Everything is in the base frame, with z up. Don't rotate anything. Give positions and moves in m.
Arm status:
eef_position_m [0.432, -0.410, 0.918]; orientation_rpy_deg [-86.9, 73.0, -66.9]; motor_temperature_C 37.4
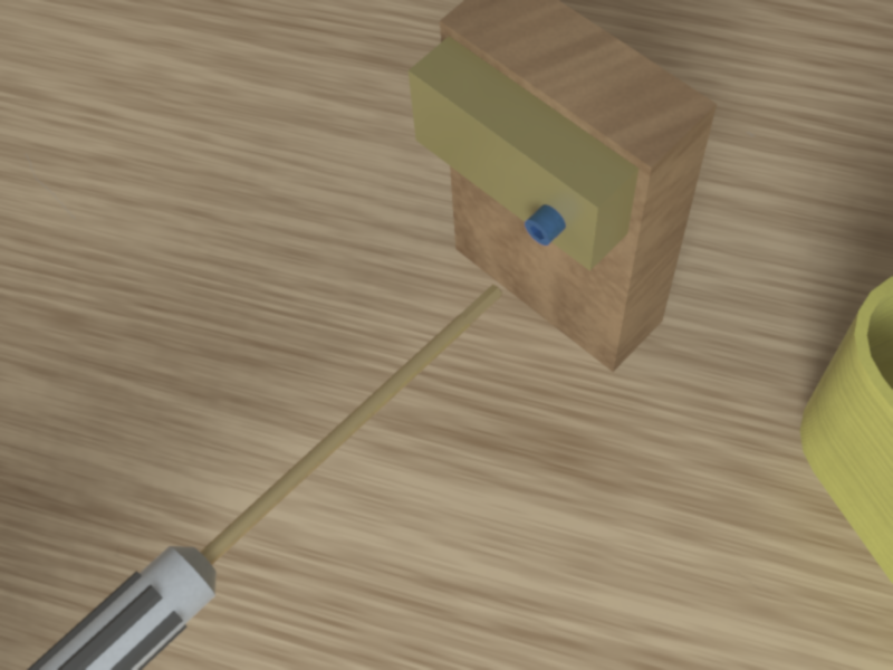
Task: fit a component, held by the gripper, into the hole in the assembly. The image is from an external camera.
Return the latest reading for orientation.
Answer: [-86.9, 73.0, -66.9]
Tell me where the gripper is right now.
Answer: [0.432, -0.410, 0.918]
